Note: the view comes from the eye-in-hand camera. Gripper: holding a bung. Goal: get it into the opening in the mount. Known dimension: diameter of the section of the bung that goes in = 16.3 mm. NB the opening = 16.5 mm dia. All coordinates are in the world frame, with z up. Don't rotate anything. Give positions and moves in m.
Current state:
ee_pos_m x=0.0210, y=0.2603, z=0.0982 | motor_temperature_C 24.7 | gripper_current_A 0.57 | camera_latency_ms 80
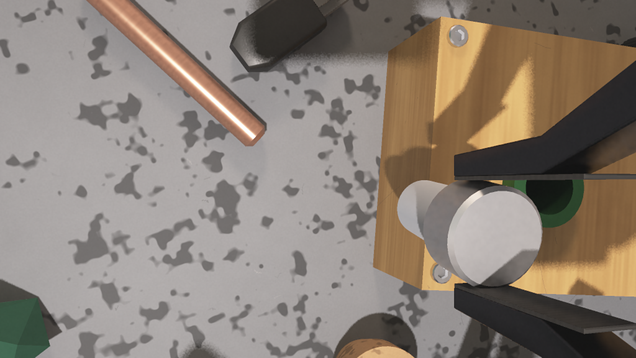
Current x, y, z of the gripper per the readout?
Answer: x=0.0210, y=0.2603, z=0.0982
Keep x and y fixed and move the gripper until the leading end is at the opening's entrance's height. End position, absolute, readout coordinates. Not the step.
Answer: x=0.0210, y=0.2603, z=0.0960
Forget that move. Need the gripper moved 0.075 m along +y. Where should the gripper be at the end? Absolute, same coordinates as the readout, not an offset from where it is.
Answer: x=0.0210, y=0.3353, z=0.0982
